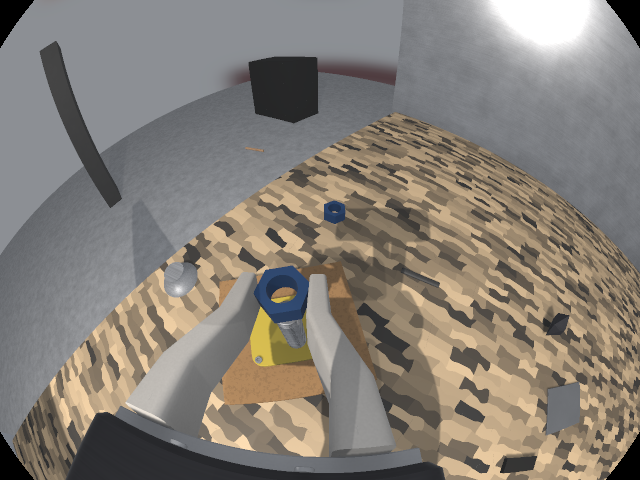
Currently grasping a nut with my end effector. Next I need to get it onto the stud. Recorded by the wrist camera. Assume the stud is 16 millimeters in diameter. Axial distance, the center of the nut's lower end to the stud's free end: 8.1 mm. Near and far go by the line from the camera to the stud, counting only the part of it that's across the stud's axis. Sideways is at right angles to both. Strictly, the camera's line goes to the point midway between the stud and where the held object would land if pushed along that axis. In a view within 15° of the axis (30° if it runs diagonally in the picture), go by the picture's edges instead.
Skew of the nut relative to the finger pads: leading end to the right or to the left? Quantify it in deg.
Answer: 0°
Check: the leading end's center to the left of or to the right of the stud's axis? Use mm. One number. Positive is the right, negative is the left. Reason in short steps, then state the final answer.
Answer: Leading end at (285,300), stud at (286,312)
Gap along the axis ≈ 8.1 mm
Pushed straight on, it lands at (287,305)
Its miss has a component of 3.0 px to the right
Scale that way ≈ 1.72 px/mm
Offset = 3.0 / 1.72 = 1.7 mm
Answer: 1.7
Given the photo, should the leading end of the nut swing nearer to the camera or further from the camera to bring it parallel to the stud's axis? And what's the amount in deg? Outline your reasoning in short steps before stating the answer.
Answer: If it were straight, the nut would be seen about 26° from end-on
It's seen about 26° from end-on
Its tail end leans 26 - 26 = 0°
Answer: 0°
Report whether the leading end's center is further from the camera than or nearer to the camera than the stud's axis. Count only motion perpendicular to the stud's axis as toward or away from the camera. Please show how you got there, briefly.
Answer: Leading end at (285,300), stud at (286,312)
Gap along the axis ≈ 8.1 mm
Pushed straight on, it lands at (287,305)
Its miss has a component of 5.9 px further from the camera
Scale that way ≈ 1.58 px/mm
Offset = 5.9 / 1.58 = 3.7 mm
Answer: Further
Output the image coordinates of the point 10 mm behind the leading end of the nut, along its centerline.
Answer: (282,291)
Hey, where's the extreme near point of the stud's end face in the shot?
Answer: (290,323)
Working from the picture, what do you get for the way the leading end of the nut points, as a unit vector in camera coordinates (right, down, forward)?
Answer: [0.00, 0.64, 0.77]
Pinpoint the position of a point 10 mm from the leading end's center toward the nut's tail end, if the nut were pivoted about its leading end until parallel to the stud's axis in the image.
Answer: (282,292)
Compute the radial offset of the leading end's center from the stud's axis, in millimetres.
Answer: 4.1
